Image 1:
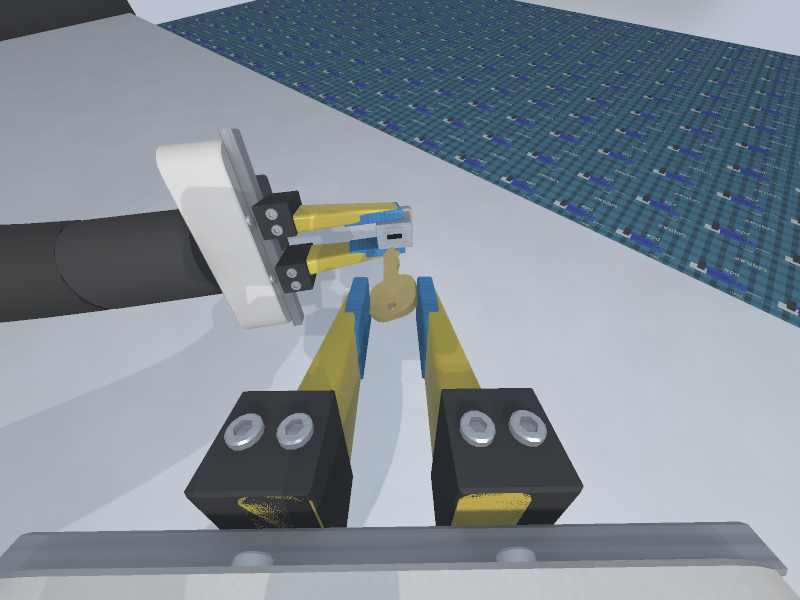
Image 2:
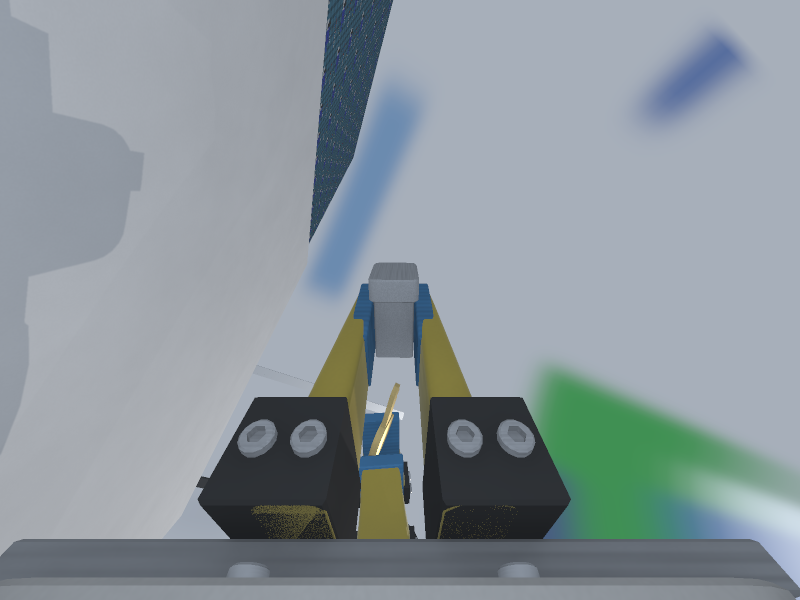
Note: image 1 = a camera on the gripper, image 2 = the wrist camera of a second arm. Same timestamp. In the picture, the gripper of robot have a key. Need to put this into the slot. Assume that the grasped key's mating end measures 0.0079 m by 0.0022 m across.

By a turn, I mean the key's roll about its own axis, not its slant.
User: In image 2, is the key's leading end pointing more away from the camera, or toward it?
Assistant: toward

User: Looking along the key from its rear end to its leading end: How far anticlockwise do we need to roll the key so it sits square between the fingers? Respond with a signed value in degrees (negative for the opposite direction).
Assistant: -24

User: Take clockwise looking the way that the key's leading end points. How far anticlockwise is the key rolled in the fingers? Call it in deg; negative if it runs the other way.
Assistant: 24

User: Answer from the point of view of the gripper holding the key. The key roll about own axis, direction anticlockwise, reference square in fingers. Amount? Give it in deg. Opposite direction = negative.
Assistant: 24

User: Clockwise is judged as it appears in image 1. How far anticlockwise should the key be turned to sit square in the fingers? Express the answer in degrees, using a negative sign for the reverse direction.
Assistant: -24
